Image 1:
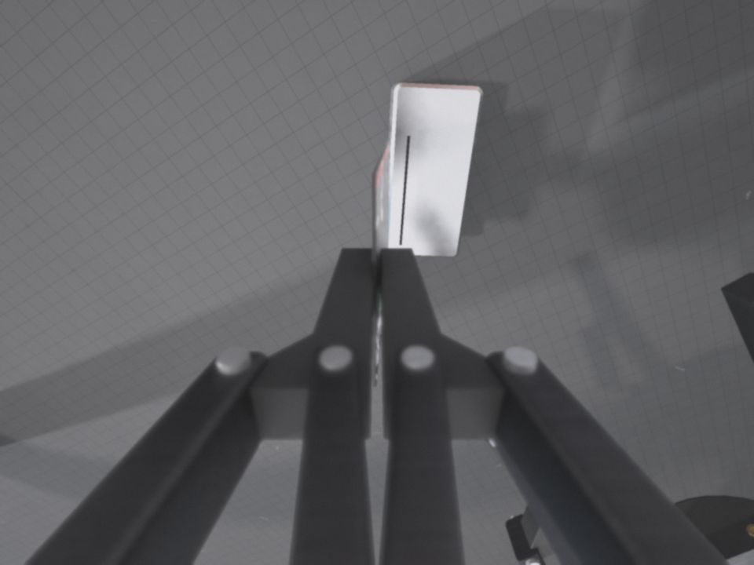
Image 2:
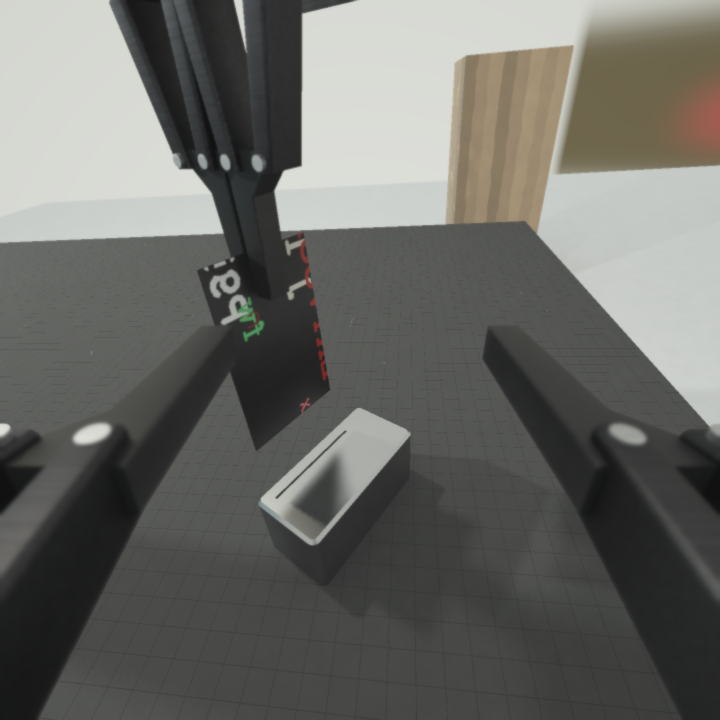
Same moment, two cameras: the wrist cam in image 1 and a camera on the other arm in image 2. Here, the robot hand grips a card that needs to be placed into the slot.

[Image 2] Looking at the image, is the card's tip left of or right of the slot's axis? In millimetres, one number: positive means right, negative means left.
-3.9
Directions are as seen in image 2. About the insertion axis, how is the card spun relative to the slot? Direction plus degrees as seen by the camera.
CCW 2°
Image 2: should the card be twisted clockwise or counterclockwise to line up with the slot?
clockwise
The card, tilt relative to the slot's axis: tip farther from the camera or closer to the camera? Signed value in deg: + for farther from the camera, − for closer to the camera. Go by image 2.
-4
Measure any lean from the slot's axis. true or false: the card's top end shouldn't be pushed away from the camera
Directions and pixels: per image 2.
true
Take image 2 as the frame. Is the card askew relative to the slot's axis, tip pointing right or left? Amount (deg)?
right, 1 degree
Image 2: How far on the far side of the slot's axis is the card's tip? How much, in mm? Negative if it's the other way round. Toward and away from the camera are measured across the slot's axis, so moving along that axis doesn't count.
8.2
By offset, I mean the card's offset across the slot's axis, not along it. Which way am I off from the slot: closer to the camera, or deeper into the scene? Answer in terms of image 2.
Deeper into the scene.
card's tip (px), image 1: (388, 204)
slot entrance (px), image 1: (404, 194)
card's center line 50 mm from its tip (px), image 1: (382, 242)
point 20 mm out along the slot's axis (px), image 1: (407, 205)
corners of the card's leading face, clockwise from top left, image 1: (387, 141), (390, 141), (388, 259), (386, 259)
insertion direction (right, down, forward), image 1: [0.00, -0.46, 0.89]
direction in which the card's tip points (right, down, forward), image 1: [0.06, -0.43, 0.90]
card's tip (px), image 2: (296, 417)
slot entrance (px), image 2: (313, 461)
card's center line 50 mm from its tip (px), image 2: (275, 330)
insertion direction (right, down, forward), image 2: [0.07, 0.82, 0.57]
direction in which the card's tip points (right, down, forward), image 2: [0.10, 0.85, 0.51]
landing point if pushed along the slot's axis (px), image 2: (304, 452)
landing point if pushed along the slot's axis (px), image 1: (386, 189)
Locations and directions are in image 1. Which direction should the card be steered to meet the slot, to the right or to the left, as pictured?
It should be steered to the right.
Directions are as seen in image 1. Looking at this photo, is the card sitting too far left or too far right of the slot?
It's sitting too far left.
